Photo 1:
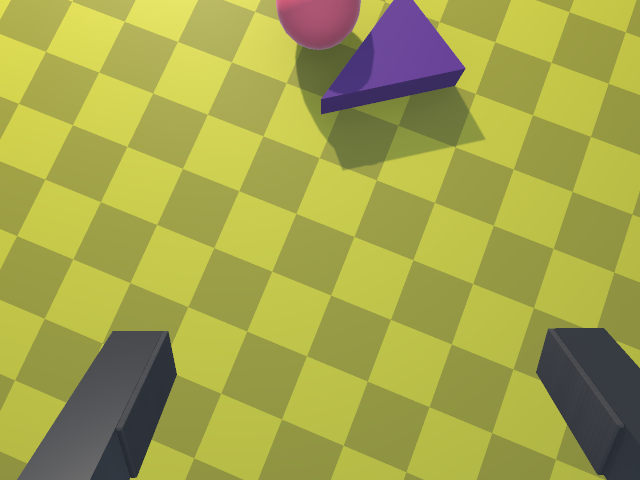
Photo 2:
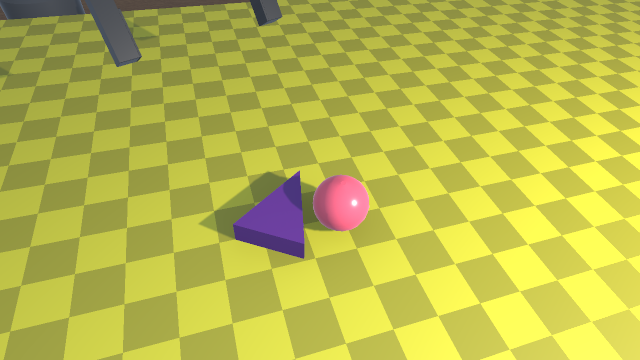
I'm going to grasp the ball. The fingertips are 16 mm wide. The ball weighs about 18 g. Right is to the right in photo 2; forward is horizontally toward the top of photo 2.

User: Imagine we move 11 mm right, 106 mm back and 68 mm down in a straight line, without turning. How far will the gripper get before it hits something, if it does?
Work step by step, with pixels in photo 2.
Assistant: Path of the gripper's tip: (206, 40) to (207, 203)
Height above the table: 79 mm to 12 mm
Nothing is in the way.
Answer: All the way
